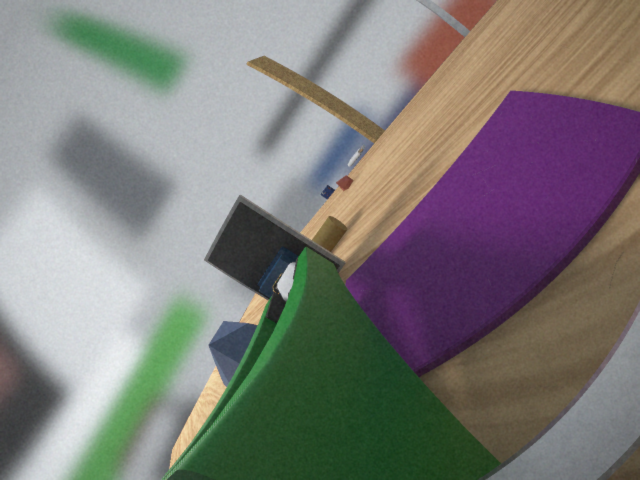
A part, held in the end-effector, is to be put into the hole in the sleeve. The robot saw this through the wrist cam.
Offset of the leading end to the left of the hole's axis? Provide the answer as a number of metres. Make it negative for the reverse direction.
-0.002
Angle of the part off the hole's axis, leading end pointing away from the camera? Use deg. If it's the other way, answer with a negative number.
19
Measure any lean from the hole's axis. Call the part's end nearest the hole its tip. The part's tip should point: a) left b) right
b
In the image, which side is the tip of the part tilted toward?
Left
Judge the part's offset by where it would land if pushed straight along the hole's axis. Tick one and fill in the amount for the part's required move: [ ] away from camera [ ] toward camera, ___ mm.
Away from camera, 7 mm
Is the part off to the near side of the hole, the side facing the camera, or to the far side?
near
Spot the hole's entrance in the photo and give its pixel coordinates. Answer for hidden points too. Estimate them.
x=280, y=282
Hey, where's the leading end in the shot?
x=286, y=275
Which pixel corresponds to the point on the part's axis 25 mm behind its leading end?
x=292, y=281
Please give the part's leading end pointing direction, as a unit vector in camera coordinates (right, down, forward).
[-0.21, 0.05, 0.98]
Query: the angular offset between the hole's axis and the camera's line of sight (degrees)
26°
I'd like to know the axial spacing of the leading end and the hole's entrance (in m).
0.003 m
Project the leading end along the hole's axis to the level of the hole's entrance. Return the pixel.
x=287, y=272
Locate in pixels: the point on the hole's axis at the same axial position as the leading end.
x=280, y=285
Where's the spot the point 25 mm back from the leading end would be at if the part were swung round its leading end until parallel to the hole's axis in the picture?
x=282, y=295
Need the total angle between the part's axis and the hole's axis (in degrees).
21°
